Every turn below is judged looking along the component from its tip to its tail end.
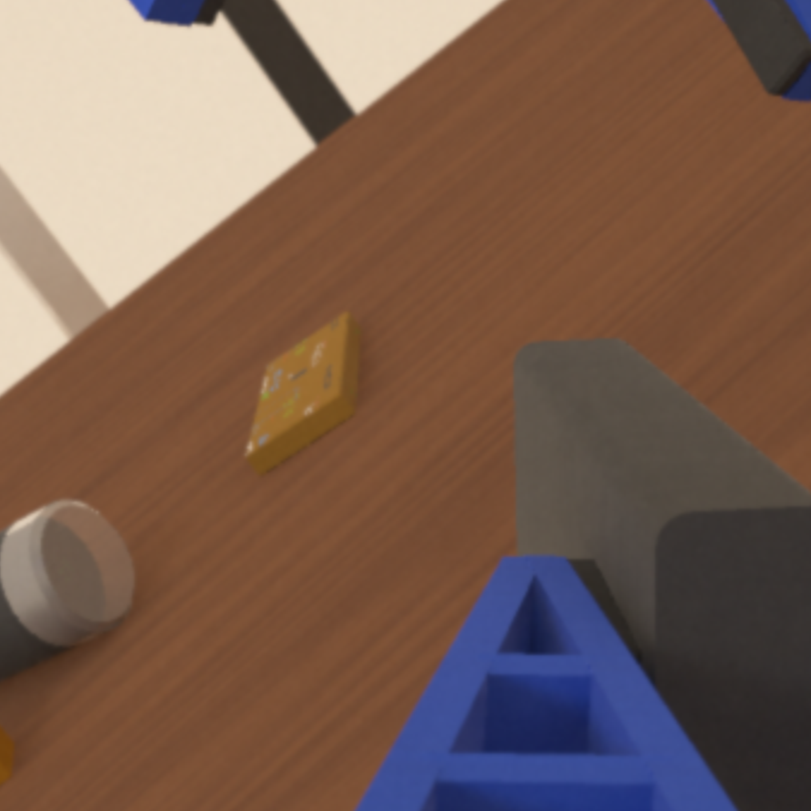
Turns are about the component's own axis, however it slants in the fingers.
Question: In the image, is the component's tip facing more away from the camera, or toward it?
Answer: Away
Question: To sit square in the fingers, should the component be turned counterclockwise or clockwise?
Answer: Counterclockwise
